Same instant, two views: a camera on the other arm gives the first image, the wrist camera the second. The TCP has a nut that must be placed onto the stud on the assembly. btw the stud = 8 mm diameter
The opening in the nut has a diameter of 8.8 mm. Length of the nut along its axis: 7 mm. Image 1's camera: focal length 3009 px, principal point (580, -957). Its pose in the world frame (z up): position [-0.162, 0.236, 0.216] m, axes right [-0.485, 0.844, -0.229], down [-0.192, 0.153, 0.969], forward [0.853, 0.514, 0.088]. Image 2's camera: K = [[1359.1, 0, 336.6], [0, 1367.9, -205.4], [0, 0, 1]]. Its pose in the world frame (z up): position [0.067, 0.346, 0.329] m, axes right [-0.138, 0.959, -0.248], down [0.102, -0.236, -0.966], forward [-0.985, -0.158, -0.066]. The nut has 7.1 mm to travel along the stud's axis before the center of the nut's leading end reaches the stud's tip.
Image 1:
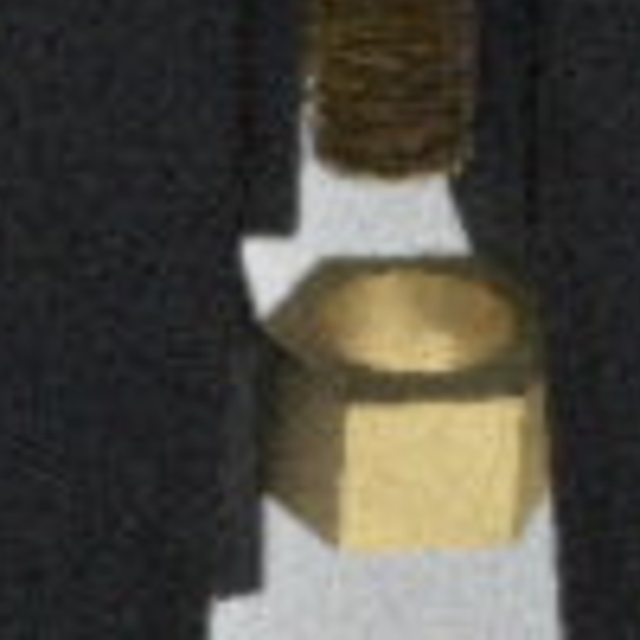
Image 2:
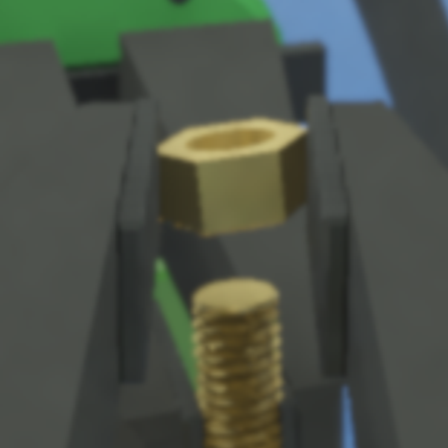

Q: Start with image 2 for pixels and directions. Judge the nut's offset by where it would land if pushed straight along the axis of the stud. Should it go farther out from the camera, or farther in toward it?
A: Farther in toward the camera, 2.1 mm.

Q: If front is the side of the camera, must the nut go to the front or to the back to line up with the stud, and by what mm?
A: To the front, 2.1 mm.

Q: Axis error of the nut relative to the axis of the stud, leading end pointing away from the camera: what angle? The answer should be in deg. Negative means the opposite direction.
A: 0

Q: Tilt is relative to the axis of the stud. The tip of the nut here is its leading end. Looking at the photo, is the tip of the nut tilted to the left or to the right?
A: To the right.

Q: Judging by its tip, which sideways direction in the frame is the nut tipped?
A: Right

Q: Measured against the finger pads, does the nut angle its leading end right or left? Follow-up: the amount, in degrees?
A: Right, 6°
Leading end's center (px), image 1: (415, 320)
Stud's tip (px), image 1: (394, 147)
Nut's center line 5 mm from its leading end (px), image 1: (409, 429)
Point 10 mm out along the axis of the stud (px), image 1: (396, 361)
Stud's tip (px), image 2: (235, 293)
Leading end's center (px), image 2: (237, 210)
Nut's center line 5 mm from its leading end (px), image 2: (232, 158)
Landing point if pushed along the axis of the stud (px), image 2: (239, 285)
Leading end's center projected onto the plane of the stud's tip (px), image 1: (414, 167)

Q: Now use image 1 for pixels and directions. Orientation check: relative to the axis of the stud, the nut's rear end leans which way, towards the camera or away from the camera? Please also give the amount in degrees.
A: Towards, 1°

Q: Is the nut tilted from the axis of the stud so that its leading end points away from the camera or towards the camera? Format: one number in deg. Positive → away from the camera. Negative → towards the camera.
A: +1

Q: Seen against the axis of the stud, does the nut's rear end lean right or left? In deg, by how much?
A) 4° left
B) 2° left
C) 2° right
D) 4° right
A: A

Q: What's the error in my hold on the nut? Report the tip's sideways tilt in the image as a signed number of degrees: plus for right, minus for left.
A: 4°
